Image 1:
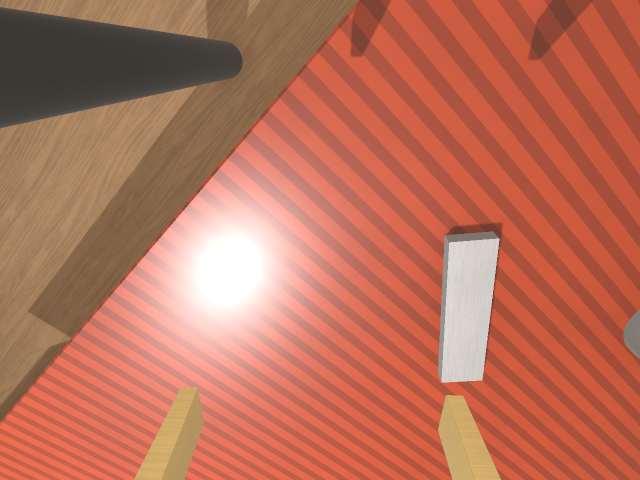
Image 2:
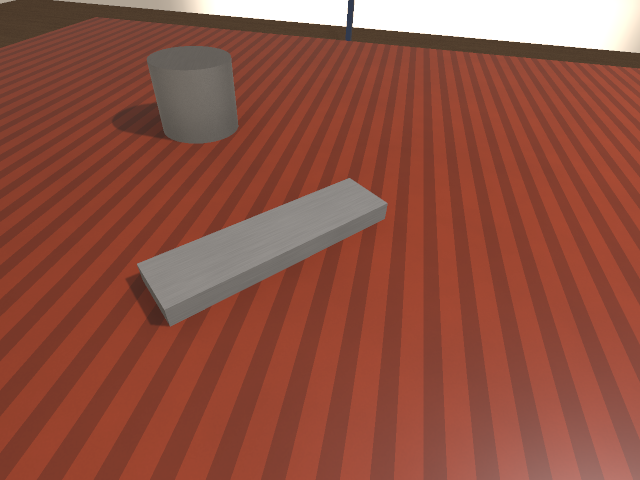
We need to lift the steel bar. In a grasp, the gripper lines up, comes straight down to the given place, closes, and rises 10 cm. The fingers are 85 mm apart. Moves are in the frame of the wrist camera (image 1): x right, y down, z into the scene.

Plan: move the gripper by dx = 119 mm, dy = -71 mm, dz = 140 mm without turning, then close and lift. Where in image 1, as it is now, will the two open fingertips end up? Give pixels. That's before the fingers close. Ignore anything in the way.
(425, 222) and (542, 225)

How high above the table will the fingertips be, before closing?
5 mm

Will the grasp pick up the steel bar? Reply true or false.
false

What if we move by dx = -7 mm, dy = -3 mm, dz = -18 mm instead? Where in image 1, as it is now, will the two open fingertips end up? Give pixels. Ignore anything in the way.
(159, 421) and (439, 430)

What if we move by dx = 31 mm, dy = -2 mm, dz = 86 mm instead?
(301, 337) and (447, 341)

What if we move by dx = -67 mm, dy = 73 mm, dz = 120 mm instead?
(157, 435) and (283, 439)

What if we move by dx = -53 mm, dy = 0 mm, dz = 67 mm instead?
(141, 350) and (300, 354)
